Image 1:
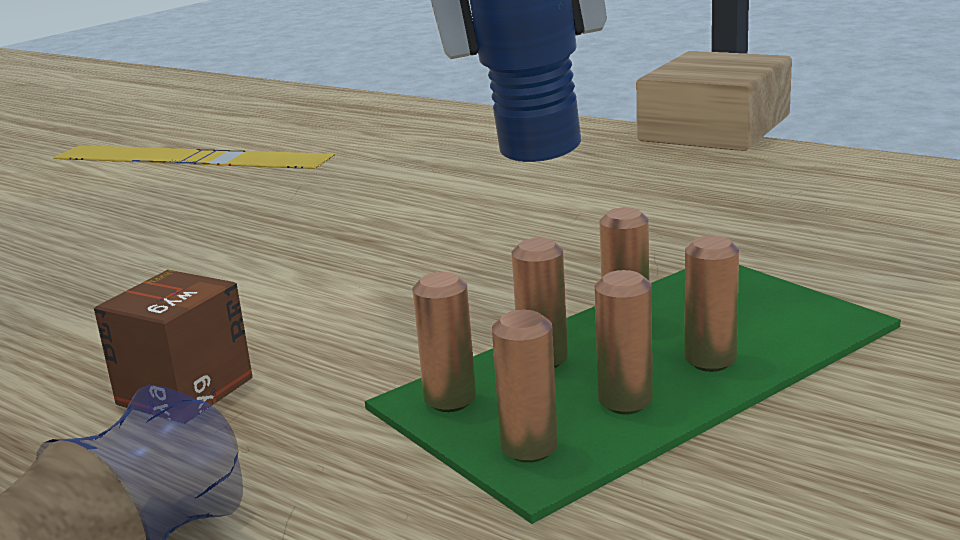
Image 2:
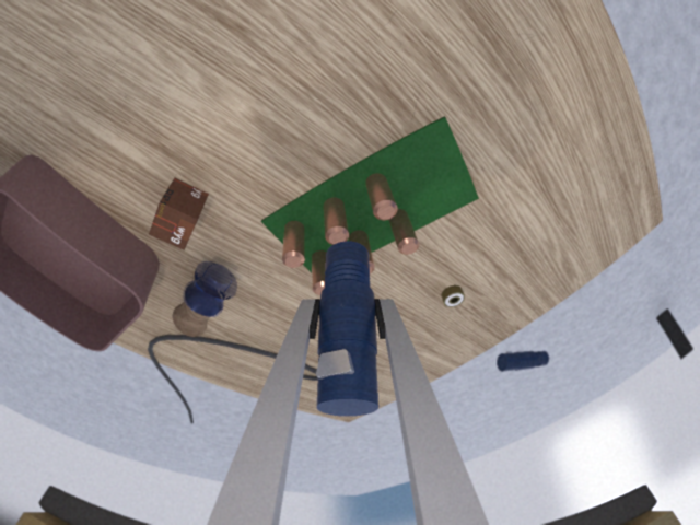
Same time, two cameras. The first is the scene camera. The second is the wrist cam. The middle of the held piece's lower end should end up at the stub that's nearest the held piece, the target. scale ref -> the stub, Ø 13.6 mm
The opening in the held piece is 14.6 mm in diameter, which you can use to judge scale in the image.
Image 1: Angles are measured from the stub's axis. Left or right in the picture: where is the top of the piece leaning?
Left
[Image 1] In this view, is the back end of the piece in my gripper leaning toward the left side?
Yes
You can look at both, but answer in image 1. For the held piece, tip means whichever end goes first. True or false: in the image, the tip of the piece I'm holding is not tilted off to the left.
True
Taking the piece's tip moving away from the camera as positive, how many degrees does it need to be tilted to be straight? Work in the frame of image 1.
-7°
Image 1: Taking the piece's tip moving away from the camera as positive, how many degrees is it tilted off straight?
7°
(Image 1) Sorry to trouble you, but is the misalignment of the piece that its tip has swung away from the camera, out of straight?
Yes
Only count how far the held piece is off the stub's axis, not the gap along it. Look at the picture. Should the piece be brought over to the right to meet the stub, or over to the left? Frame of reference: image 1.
left
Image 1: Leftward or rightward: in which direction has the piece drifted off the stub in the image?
Rightward
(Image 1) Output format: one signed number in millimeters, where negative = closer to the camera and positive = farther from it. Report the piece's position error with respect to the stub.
8.4
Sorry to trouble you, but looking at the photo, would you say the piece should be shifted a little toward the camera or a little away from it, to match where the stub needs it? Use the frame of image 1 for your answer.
toward
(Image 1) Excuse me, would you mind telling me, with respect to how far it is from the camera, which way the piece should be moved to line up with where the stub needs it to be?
Nearer the camera
